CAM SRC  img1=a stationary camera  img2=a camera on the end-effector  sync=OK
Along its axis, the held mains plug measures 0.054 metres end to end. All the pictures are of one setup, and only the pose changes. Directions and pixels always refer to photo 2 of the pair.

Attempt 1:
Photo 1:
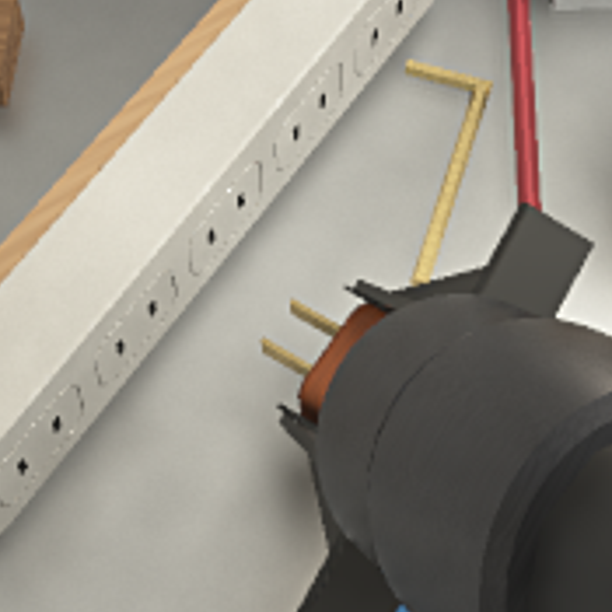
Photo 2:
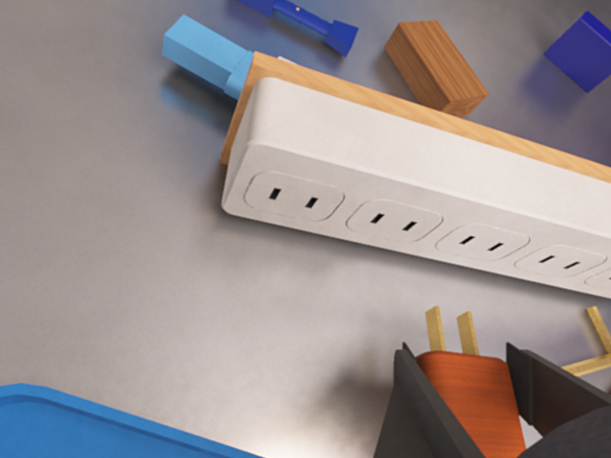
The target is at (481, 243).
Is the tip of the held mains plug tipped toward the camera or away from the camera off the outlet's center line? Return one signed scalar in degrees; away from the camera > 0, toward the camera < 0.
2
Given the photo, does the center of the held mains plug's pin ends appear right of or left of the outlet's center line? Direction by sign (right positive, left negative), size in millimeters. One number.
-14.2
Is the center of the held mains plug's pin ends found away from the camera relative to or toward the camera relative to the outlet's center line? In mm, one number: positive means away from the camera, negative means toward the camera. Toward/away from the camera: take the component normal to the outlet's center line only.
-7.3
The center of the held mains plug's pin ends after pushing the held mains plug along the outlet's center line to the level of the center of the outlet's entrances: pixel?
(440, 238)
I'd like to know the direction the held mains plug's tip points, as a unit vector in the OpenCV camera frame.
[0.00, -0.83, 0.55]

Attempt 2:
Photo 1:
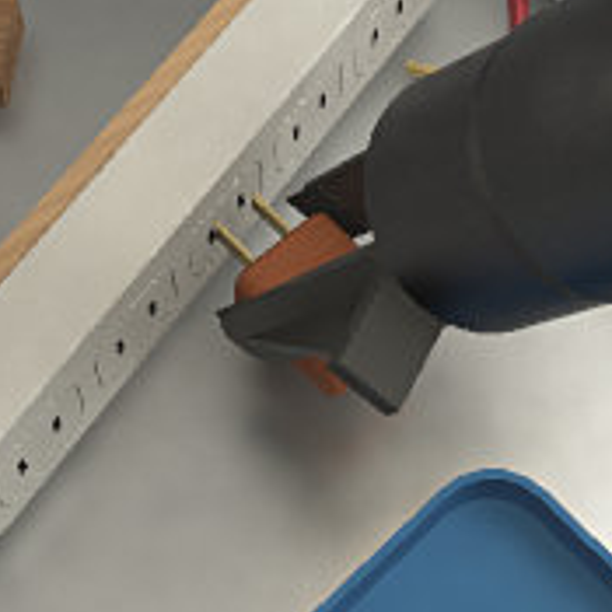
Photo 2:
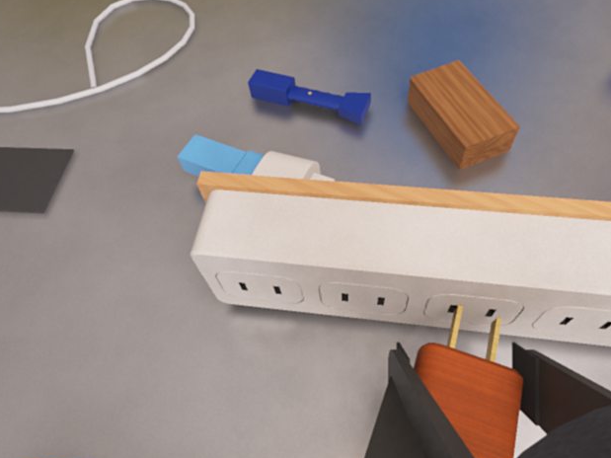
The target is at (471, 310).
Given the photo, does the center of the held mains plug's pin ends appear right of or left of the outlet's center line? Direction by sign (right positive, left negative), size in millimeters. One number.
1.9
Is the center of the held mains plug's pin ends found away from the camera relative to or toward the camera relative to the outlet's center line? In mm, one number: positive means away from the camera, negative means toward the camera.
-1.7
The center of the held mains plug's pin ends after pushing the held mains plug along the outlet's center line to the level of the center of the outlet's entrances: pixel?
(477, 309)
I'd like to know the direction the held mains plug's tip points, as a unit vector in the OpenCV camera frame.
[0.34, -0.81, 0.49]

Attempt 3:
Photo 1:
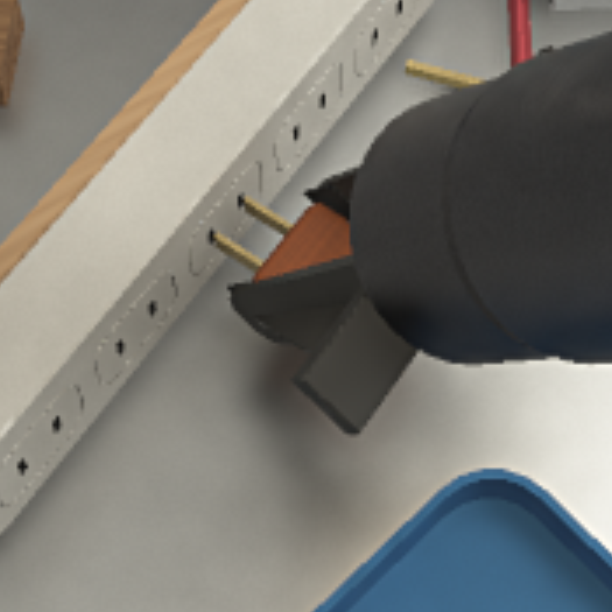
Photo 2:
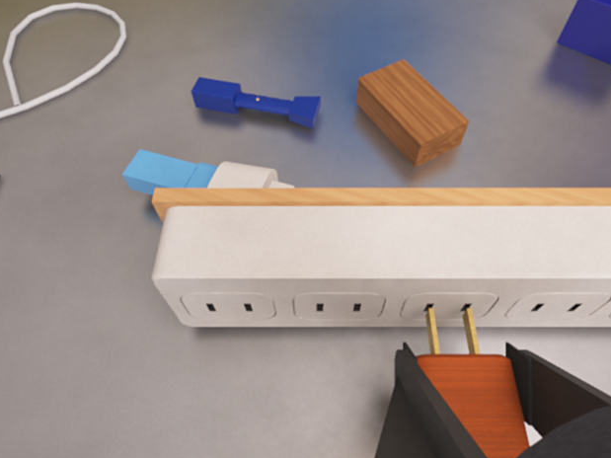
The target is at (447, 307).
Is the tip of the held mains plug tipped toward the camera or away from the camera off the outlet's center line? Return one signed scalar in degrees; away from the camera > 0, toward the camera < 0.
0
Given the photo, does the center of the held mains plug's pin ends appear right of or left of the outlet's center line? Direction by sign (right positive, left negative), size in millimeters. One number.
0.0
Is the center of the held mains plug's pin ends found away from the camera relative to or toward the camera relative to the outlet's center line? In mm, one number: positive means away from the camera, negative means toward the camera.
0.0
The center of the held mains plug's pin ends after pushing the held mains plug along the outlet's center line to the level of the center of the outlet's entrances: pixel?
(447, 307)
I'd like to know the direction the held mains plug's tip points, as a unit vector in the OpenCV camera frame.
[0.00, -0.83, 0.55]

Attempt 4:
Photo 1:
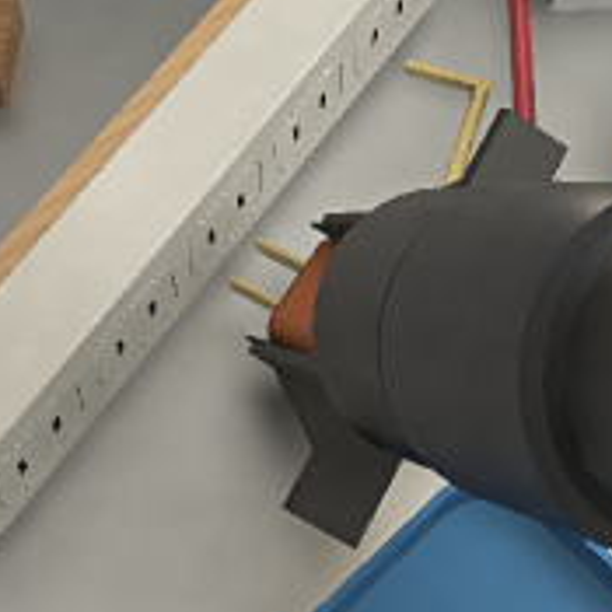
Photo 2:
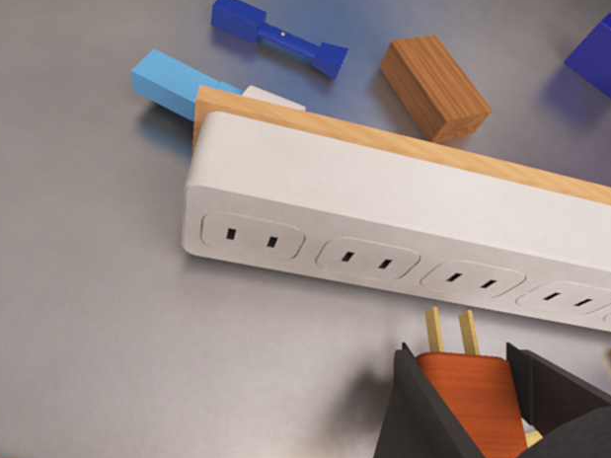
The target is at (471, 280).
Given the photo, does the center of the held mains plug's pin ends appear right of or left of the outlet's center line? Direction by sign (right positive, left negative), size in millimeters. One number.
-8.4
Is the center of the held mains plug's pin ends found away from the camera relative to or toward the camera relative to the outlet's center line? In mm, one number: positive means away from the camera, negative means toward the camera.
5.6
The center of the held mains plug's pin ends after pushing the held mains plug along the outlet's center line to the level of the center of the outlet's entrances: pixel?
(446, 288)
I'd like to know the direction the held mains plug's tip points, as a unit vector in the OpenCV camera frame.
[0.00, -0.83, 0.55]

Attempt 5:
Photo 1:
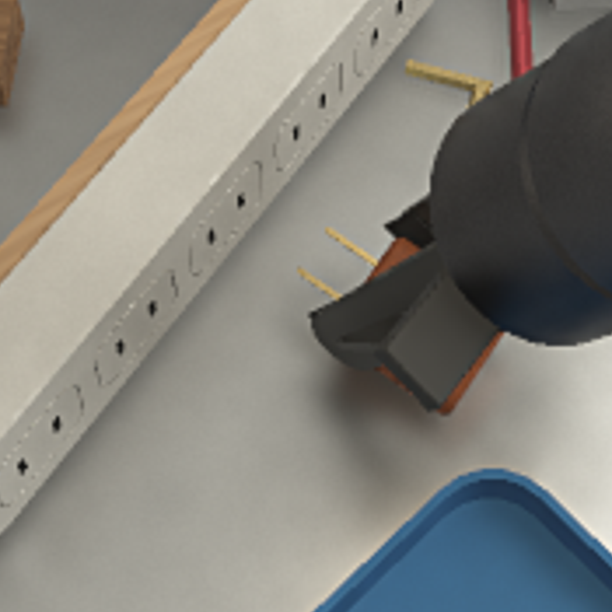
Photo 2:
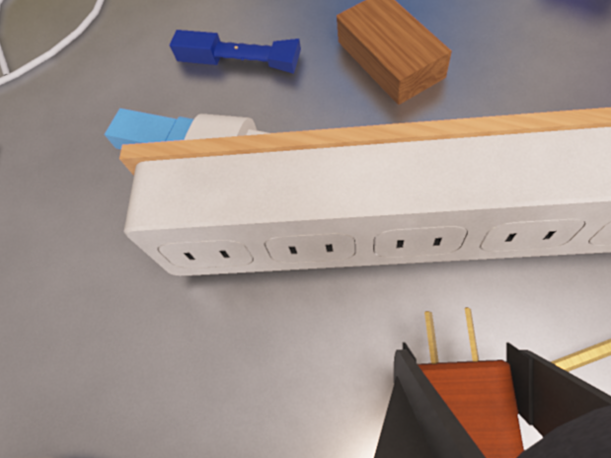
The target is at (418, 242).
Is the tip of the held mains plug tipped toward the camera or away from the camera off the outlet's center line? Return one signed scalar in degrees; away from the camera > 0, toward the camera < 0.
-10
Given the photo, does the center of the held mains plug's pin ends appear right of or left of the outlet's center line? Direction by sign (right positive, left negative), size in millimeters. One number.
6.2
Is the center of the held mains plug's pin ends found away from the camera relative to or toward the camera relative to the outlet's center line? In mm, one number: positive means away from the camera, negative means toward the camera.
5.4
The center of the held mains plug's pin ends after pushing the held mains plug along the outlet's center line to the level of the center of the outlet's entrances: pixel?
(437, 246)
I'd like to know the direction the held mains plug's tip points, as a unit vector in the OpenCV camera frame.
[-0.06, -0.95, 0.29]

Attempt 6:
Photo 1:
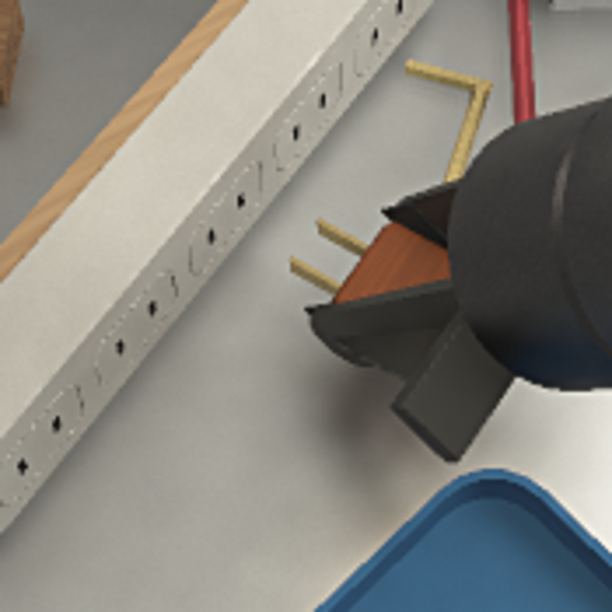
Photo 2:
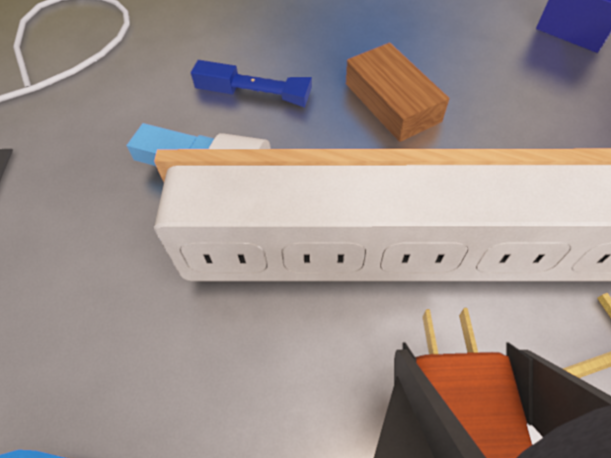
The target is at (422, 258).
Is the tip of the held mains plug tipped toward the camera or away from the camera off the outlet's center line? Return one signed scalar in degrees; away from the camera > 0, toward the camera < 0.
1
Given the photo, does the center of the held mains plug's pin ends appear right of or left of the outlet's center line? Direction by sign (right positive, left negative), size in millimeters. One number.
4.8
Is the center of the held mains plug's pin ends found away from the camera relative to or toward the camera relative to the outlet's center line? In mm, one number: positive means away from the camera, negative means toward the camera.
-3.2
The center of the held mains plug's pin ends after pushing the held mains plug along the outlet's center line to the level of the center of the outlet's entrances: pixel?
(435, 253)
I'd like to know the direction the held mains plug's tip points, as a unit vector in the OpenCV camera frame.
[-0.04, -0.82, 0.58]
